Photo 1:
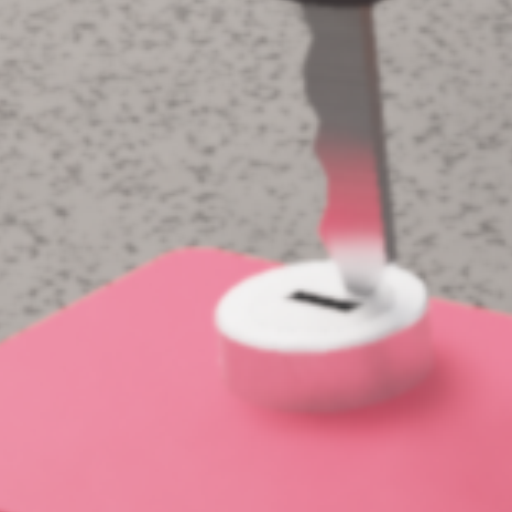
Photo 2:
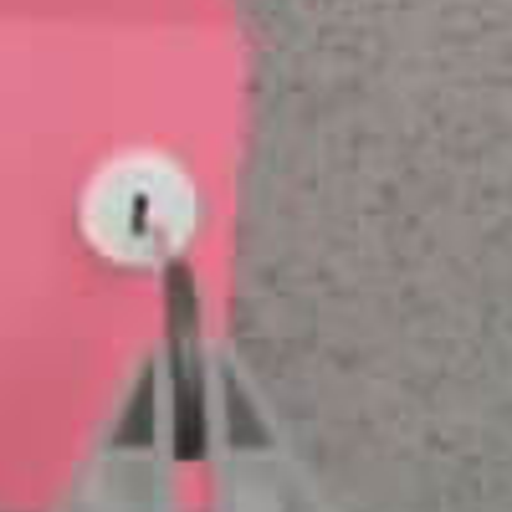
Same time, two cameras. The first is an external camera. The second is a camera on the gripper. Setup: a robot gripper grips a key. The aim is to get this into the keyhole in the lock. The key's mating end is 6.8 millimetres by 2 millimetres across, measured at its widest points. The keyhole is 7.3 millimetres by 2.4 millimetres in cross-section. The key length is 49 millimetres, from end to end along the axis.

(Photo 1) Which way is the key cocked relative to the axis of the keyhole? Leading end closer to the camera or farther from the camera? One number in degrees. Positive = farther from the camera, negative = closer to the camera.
-1.9
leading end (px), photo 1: (362, 291)
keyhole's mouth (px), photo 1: (322, 301)
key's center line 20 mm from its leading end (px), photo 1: (339, 70)
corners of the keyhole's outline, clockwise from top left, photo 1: (280, 299), (298, 289), (364, 304), (347, 314)
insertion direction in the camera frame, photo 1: [0.04, 0.93, 0.36]
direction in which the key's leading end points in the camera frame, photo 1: [0.06, 0.94, 0.33]
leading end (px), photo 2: (157, 226)
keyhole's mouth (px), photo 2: (139, 214)
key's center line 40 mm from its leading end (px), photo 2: (183, 367)
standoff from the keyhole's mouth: 0.0002 m
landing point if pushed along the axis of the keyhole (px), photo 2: (157, 226)
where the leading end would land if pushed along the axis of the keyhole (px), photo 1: (362, 293)
